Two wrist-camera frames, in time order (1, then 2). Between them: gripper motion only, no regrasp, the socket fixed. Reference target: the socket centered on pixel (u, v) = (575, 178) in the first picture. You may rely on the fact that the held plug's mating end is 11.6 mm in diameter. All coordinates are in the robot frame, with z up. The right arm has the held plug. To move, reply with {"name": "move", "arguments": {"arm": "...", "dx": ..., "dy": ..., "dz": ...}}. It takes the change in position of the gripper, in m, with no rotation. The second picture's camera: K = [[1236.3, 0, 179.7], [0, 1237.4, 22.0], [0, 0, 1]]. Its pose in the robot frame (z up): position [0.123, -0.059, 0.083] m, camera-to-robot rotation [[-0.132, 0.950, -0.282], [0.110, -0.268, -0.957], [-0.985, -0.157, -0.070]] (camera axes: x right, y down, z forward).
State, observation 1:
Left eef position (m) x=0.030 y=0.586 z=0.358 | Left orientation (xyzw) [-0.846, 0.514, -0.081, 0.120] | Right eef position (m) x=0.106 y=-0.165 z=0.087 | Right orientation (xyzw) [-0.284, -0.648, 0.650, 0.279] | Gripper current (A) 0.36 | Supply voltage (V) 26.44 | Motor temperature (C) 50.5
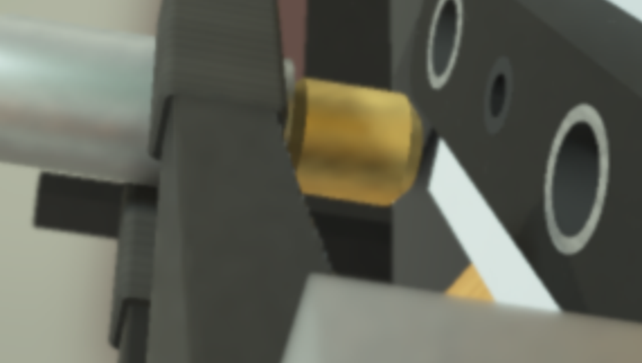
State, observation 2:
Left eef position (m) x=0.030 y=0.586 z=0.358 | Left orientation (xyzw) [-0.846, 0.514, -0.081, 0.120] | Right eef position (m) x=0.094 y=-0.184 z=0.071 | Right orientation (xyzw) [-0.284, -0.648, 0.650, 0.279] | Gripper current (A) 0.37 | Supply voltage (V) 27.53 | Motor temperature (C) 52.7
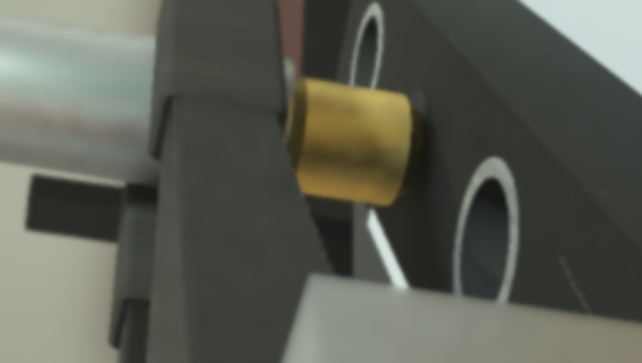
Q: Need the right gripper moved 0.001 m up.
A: {"name": "move", "arguments": {"arm": "right", "dx": 0.000, "dy": 0.000, "dz": 0.001}}
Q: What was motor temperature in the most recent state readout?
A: 52.7 C
